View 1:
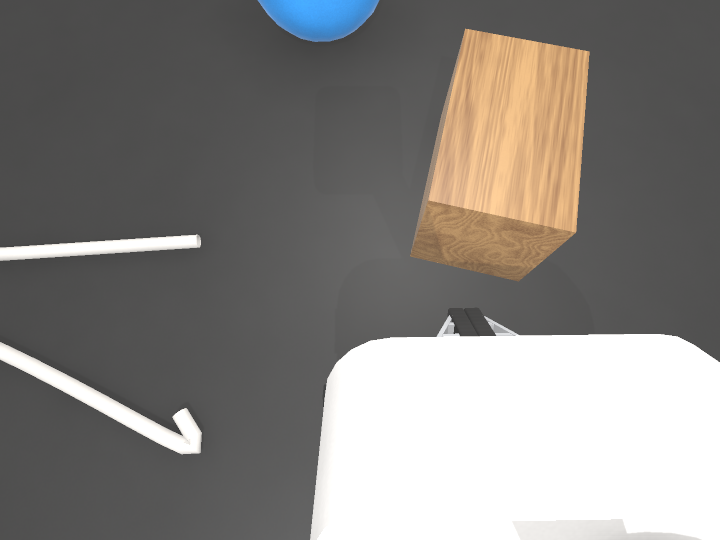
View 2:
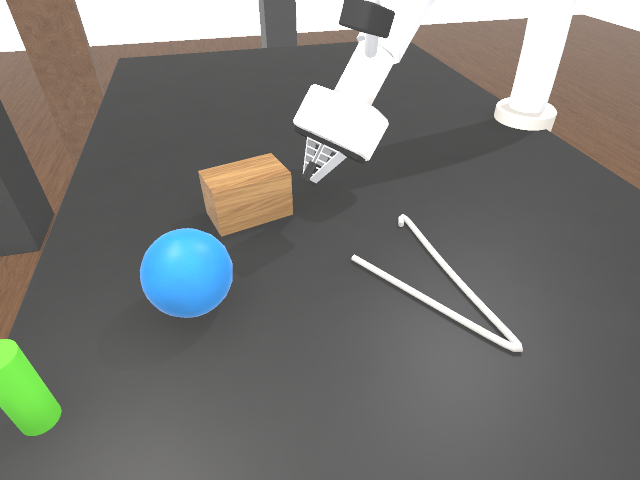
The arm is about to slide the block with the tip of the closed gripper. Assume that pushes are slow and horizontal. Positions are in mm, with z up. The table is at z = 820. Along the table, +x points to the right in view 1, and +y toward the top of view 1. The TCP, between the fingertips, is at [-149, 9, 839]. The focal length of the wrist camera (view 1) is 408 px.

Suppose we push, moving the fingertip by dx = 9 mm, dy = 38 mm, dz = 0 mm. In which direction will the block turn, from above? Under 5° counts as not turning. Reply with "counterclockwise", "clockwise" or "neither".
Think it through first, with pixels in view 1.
The push goes from [461, 325] to [474, 239].
In view 1, it goes mostly up.
The center of mass is at [493, 161]. Projected to the push's height, it's at [488, 170].
The push's line passes through the center of mass.
Pushing up, through the center of mass, slides it with almost no turn.
Answer: neither
